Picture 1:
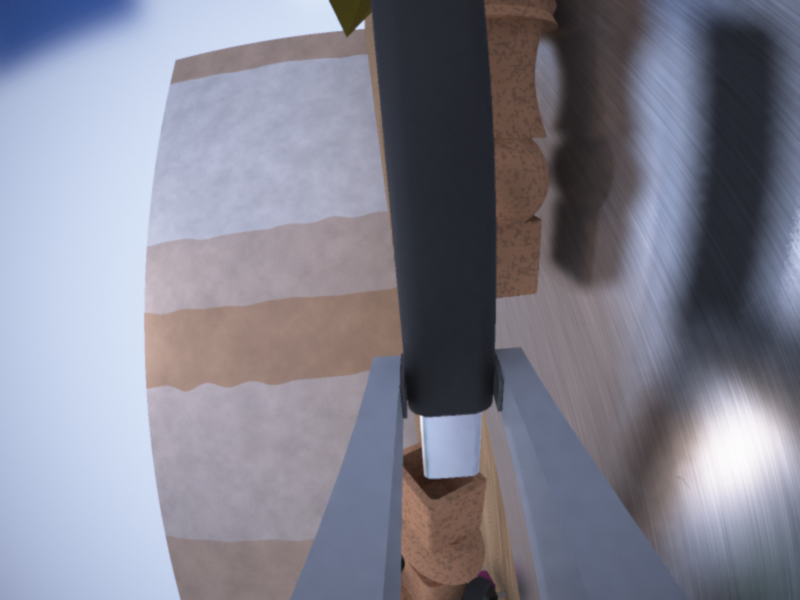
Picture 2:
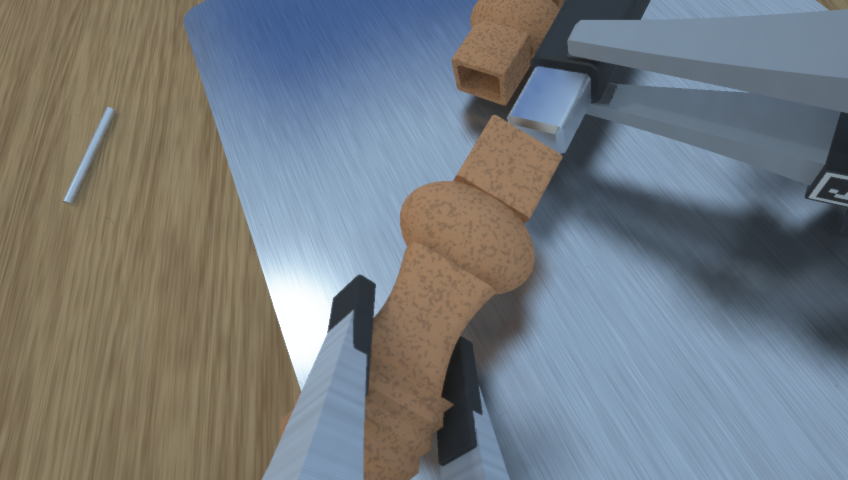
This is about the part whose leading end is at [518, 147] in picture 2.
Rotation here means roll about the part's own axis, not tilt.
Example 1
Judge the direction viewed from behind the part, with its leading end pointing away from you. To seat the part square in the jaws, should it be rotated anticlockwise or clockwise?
clockwise
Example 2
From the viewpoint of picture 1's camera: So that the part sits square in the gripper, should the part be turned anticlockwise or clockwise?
anticlockwise
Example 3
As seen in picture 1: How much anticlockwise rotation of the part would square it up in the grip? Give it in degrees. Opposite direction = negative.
25
